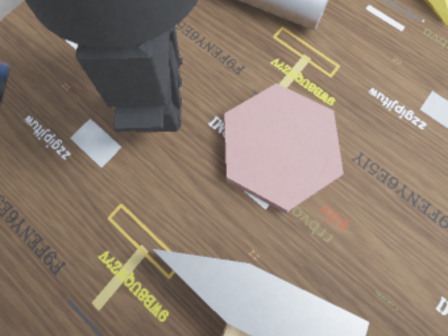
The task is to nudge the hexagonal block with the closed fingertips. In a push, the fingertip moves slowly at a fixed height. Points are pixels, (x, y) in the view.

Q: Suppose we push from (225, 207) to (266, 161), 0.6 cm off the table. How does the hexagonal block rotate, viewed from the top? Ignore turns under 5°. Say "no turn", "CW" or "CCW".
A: no turn
